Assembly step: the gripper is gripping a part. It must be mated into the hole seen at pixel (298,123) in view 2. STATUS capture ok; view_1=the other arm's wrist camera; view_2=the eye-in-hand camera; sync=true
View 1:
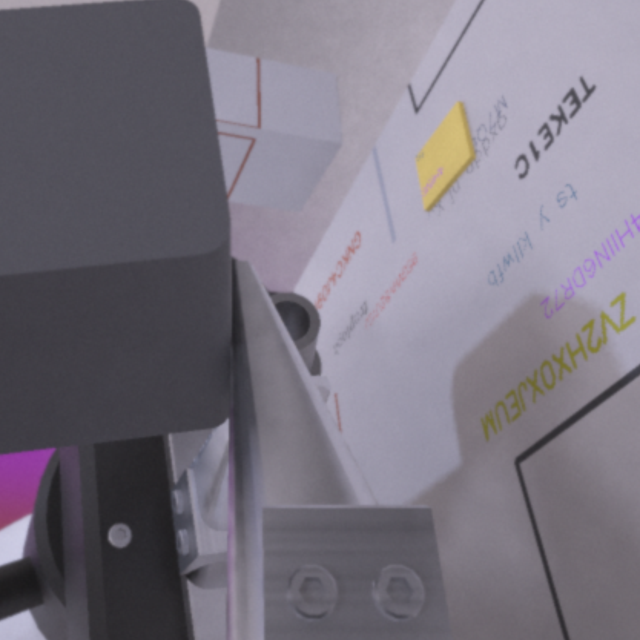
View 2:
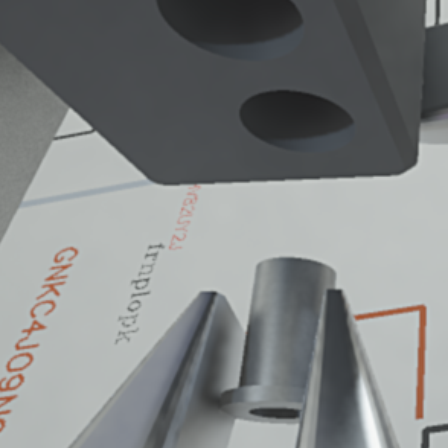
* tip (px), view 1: (287, 321)
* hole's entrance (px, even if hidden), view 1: (129, 367)
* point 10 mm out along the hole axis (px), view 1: (136, 392)
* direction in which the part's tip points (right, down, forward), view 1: [0.01, -0.58, -0.82]
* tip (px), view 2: (296, 272)
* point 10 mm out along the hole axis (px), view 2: (288, 198)
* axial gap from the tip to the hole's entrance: 8 mm
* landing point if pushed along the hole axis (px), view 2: (302, 224)
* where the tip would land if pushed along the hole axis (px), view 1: (290, 299)
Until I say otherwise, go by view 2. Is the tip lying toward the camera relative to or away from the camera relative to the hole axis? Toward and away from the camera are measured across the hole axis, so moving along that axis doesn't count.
away
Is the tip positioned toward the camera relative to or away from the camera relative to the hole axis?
away
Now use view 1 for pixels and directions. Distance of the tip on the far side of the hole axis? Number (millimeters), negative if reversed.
11
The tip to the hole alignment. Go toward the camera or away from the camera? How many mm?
11 mm toward
